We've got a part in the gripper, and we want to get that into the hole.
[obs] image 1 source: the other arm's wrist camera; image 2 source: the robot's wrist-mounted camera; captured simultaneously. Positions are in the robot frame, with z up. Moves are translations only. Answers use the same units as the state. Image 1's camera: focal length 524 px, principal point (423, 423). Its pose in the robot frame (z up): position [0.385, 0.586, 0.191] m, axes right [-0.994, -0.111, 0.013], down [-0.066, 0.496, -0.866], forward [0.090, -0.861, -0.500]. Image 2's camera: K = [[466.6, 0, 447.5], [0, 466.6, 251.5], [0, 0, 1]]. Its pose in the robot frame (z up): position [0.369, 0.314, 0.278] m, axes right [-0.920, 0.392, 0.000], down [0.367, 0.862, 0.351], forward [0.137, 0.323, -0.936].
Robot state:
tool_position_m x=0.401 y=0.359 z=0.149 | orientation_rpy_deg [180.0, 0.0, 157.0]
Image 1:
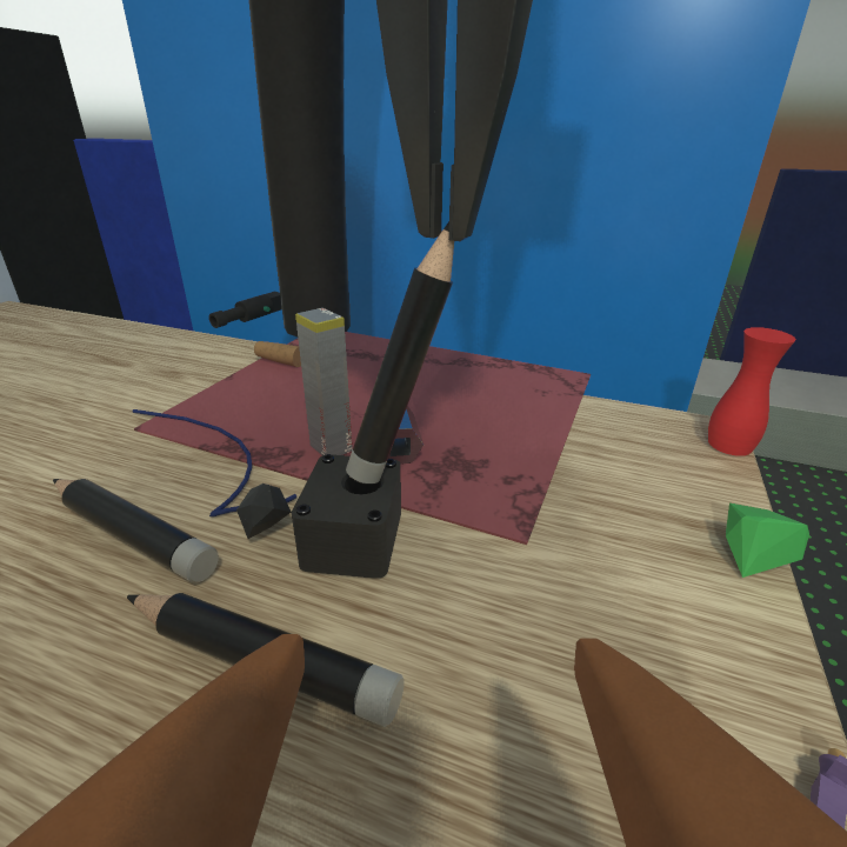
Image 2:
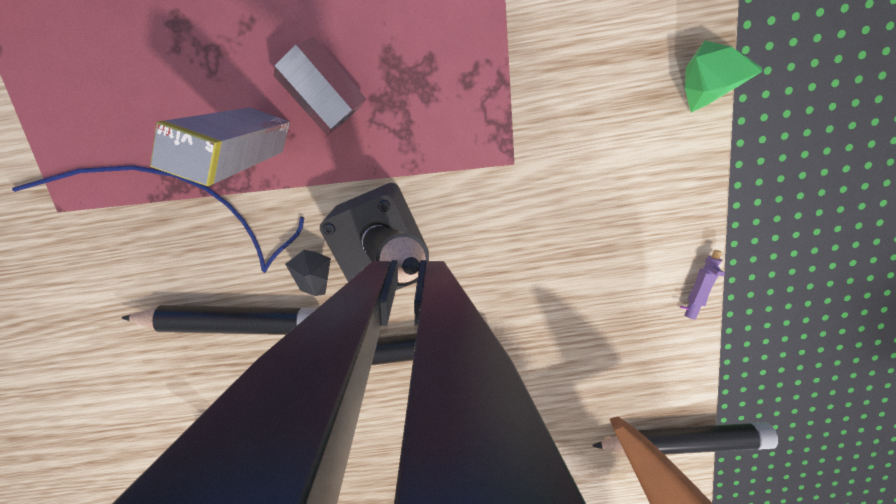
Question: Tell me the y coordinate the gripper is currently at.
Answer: 0.359
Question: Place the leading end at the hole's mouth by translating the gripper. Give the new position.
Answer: x=0.401 y=0.359 z=0.145
